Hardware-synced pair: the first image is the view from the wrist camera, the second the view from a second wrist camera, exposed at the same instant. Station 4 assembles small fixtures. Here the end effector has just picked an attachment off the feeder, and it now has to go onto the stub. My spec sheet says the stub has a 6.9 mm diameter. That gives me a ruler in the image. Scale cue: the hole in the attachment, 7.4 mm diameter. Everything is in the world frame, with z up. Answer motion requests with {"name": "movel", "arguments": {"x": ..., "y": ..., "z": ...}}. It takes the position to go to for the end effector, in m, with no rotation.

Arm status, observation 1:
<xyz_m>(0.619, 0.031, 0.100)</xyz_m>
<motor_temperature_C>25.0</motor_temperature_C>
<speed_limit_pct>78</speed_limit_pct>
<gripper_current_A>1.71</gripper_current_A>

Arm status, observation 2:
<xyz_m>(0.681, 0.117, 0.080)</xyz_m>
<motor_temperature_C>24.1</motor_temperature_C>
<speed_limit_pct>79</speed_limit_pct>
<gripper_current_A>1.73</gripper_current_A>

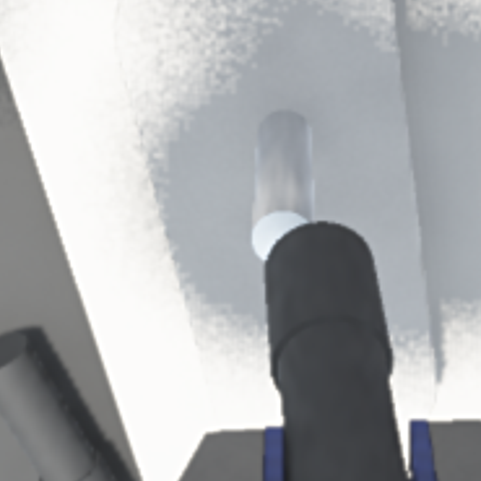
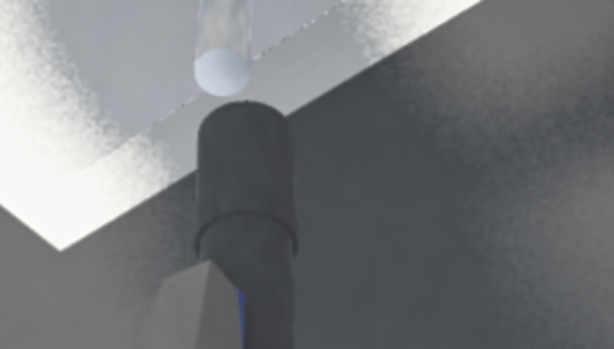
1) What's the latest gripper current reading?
1.73 A
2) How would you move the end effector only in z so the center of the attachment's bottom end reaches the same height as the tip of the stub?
{"name": "movel", "arguments": {"x": 0.681, "y": 0.117, "z": 0.071}}
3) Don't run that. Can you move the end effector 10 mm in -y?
{"name": "movel", "arguments": {"x": 0.681, "y": 0.107, "z": 0.080}}
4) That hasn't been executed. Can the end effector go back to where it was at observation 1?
{"name": "movel", "arguments": {"x": 0.619, "y": 0.031, "z": 0.100}}
